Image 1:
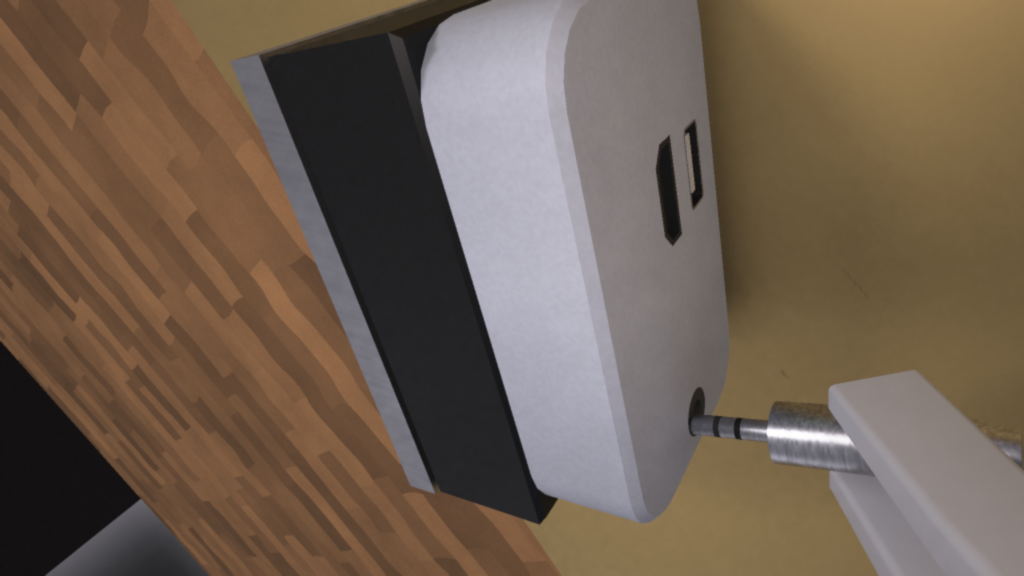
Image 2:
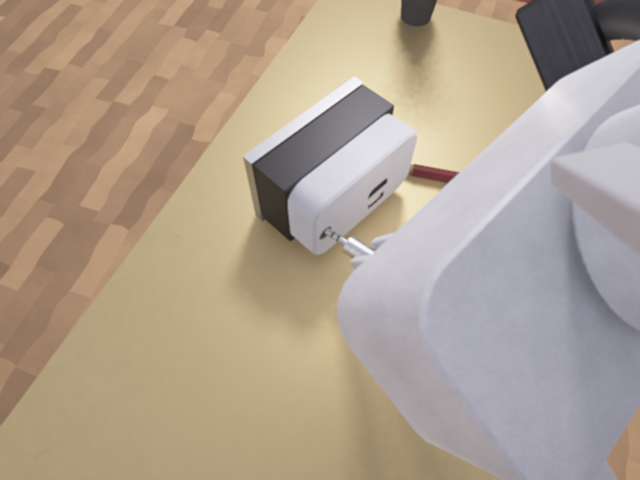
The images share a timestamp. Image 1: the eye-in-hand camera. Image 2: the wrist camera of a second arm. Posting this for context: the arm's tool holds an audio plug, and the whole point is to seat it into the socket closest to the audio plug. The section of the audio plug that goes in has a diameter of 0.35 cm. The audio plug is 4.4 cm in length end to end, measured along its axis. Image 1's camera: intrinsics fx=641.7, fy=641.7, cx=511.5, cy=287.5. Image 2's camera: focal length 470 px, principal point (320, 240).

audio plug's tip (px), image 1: (692, 424)
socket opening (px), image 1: (696, 411)
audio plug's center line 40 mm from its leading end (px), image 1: (980, 452)
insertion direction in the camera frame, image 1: [-0.82, -0.08, 0.56]
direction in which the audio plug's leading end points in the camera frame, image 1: [-0.78, 0.04, 0.63]
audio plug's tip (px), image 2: (325, 230)
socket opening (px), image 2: (325, 233)
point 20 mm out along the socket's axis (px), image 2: (353, 257)
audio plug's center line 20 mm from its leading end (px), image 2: (358, 250)
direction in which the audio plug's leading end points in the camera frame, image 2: [-0.80, -0.51, 0.31]
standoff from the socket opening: 0.3 mm
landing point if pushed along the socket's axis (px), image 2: (325, 229)
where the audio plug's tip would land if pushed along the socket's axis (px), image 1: (690, 423)
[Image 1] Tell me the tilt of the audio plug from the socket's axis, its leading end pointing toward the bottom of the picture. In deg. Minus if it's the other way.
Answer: 5
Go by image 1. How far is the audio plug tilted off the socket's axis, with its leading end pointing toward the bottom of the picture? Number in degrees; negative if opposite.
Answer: 5
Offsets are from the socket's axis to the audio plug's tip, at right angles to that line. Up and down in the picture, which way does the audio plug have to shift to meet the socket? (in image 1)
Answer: Up
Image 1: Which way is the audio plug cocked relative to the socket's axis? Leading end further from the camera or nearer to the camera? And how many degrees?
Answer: further, 6 degrees
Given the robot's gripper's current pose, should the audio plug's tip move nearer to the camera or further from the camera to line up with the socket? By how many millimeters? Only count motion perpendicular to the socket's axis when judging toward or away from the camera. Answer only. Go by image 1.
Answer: further, 2.2 mm
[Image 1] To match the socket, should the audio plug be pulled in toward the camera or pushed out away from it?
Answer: Pushed out
